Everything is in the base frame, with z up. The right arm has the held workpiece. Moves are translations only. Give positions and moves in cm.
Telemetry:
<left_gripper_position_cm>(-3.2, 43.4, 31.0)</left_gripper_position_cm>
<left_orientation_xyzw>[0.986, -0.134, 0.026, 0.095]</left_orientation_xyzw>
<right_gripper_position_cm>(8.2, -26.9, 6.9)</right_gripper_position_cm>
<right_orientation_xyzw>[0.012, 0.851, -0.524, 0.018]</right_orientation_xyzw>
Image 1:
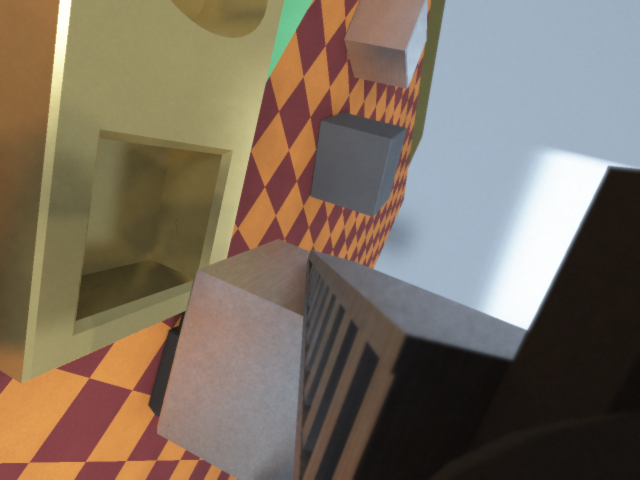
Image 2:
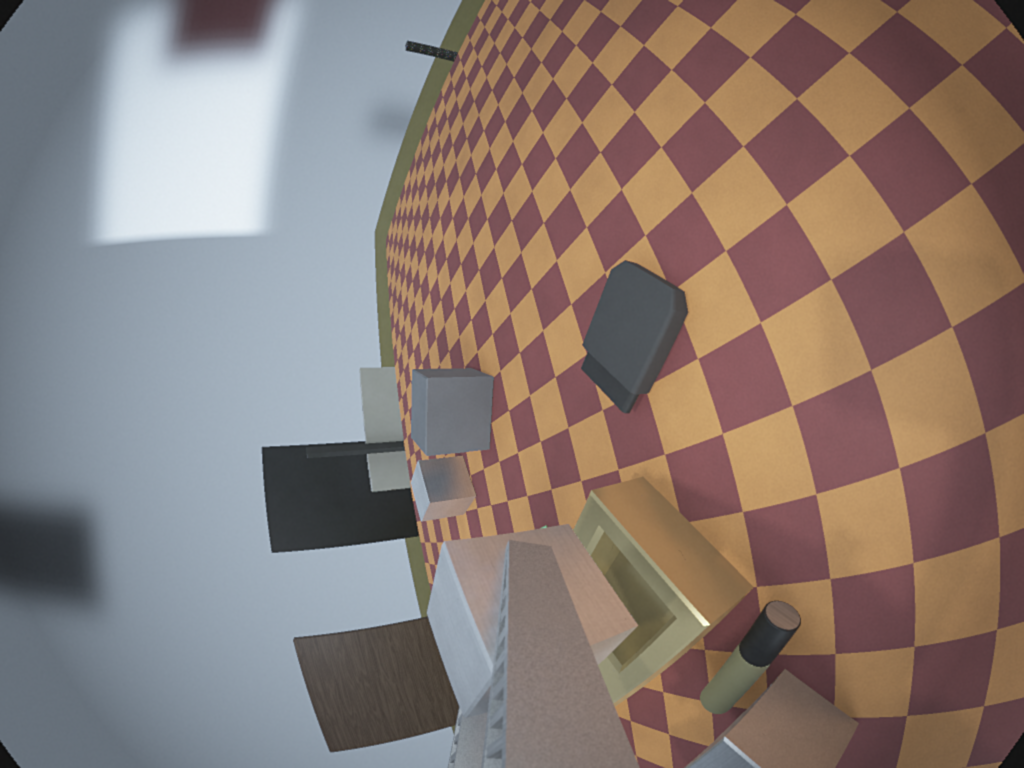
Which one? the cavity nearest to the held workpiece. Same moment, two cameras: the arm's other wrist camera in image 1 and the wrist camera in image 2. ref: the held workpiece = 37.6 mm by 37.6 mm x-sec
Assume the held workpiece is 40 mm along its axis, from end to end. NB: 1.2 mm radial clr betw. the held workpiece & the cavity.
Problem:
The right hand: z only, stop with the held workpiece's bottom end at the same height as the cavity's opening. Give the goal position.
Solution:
(8.2, -26.9, 4.6)
